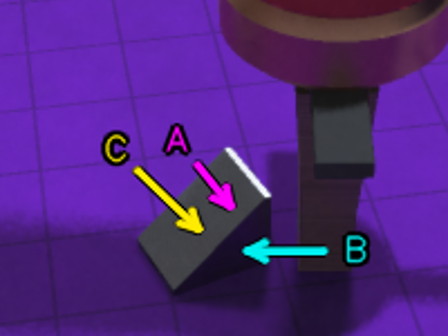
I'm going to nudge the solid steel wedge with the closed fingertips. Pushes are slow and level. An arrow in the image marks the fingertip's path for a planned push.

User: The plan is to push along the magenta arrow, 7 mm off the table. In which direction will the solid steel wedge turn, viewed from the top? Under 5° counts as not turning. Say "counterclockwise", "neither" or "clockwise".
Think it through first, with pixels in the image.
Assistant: The push goes from (197, 164) to (230, 206).
In the image, it goes mostly down.
The center of mass is at (215, 225). Projected to the push's height, it's at (215, 232).
The push's line passes right of the center of mass.
Pushing down, right of the center of mass, turns it clockwise.
Answer: clockwise
